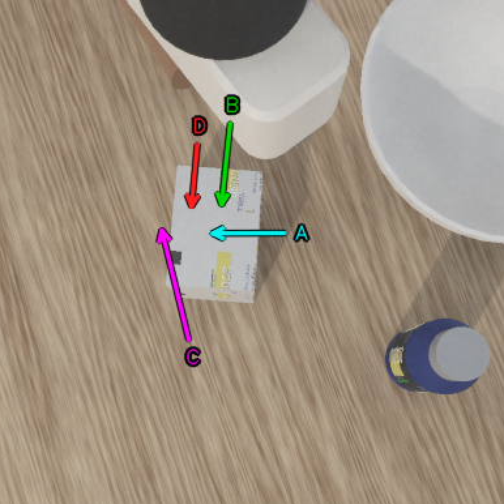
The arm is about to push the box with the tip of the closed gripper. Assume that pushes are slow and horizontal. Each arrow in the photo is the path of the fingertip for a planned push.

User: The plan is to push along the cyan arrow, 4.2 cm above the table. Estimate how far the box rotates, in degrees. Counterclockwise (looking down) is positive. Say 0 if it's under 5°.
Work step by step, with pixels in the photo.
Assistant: The push goes from (284, 233) to (212, 233).
In the photo, it goes mostly left.
The center of mass is at (217, 238). Projected to the push's height, it's at (216, 233).
The push's line passes through the center of mass.
Pushing left, through the center of mass, slides it with almost no turn.
Answer: 0
